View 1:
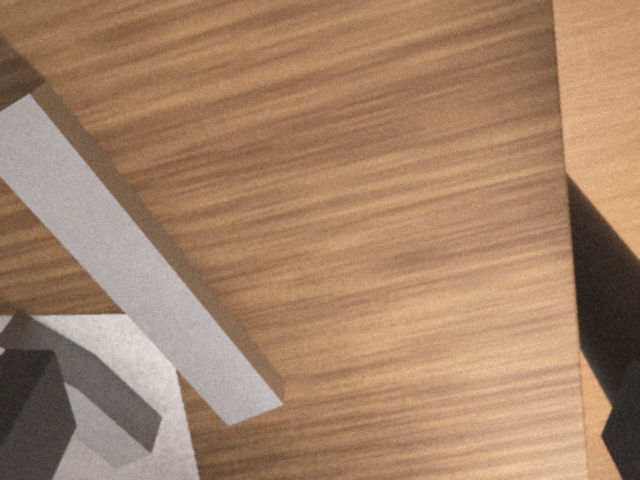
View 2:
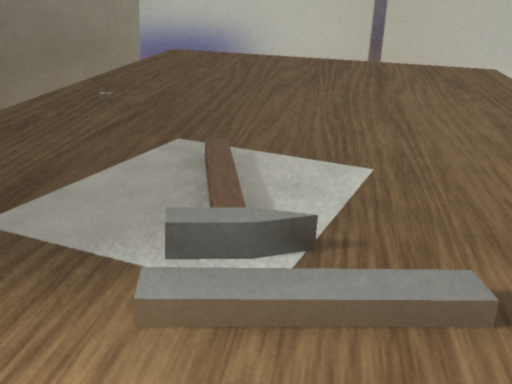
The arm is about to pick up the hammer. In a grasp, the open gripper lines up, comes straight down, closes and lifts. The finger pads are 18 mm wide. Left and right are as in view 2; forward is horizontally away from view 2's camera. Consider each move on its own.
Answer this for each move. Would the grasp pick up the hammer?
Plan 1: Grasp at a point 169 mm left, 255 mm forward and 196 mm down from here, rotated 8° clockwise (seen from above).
No.
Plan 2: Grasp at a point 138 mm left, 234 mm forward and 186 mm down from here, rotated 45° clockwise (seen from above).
Yes.
